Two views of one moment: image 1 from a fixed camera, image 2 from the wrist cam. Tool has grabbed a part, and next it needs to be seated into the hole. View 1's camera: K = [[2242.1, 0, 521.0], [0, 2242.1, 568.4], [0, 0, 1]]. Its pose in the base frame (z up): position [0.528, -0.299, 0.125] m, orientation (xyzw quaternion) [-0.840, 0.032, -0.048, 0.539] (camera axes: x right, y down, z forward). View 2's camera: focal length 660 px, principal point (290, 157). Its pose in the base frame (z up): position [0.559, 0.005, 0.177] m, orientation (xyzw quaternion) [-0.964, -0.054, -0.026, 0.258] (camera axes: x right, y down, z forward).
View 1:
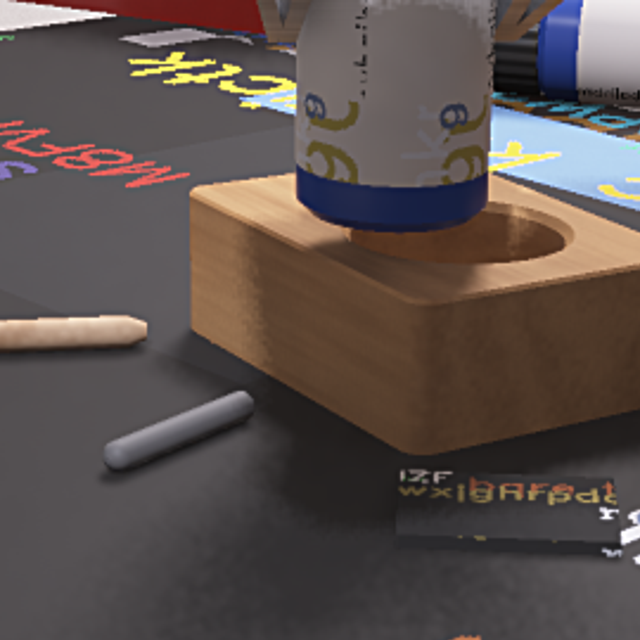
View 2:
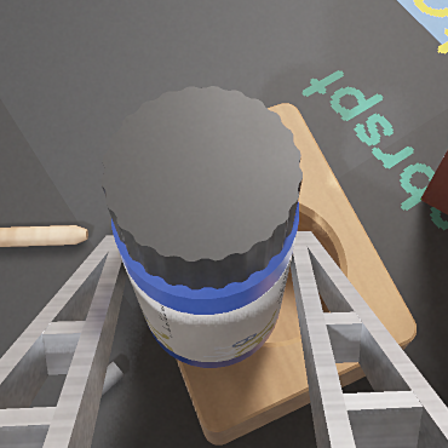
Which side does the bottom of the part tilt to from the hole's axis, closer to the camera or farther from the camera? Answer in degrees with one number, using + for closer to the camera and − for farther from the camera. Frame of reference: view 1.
0
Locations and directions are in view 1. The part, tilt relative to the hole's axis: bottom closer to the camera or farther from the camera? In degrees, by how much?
0°
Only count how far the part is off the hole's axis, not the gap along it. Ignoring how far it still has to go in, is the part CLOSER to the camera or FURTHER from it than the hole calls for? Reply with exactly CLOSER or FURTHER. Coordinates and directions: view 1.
CLOSER
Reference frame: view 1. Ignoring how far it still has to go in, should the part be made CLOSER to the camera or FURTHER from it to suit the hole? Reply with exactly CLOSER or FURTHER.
FURTHER
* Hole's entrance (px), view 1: (458, 229)
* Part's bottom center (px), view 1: (391, 209)
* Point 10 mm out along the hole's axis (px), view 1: (460, 170)
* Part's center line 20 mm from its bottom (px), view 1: (394, 84)
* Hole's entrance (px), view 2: (269, 267)
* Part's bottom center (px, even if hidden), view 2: (213, 301)
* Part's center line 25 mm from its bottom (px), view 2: (210, 262)
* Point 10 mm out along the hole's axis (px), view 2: (271, 252)
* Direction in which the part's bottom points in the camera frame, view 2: [-0.08, 0.49, 0.87]
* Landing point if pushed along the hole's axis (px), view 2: (214, 310)
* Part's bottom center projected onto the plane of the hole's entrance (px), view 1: (390, 249)
